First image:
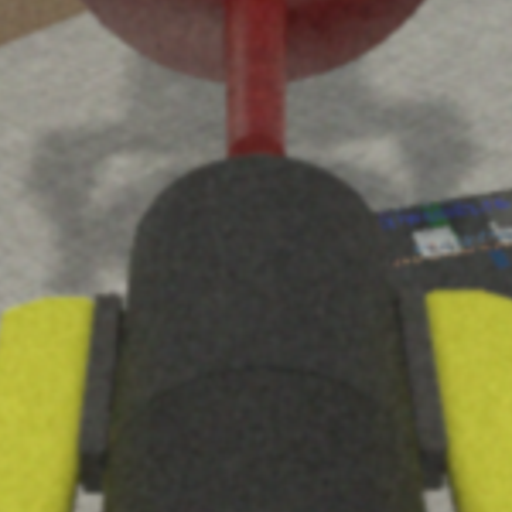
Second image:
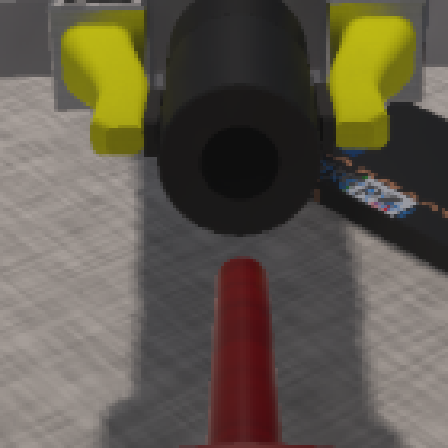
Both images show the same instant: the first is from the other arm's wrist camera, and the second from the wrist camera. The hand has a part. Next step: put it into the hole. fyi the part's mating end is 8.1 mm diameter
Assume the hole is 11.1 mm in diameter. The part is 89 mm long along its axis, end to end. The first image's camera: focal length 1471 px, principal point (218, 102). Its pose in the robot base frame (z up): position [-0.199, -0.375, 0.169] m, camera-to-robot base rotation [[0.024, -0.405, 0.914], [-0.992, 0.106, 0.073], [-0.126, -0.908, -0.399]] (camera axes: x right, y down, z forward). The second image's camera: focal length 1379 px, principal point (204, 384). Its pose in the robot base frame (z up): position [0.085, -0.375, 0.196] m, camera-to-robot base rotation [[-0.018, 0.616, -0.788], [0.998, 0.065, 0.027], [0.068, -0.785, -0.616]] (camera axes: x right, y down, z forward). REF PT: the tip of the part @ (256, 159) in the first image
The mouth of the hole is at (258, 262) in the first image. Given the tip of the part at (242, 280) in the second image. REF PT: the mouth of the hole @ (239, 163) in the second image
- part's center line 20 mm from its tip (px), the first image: (255, 73)
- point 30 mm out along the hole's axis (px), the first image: (255, 101)
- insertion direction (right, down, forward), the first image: [-0.01, 0.48, -0.88]
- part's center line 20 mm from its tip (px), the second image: (243, 366)
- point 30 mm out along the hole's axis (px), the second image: (241, 266)
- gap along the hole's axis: 25 mm
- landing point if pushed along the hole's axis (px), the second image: (240, 192)
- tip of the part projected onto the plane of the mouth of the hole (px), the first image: (259, 302)
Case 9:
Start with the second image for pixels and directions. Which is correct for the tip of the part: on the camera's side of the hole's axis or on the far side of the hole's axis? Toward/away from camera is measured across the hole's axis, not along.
far side
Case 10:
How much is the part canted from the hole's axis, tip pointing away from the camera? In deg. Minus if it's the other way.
0
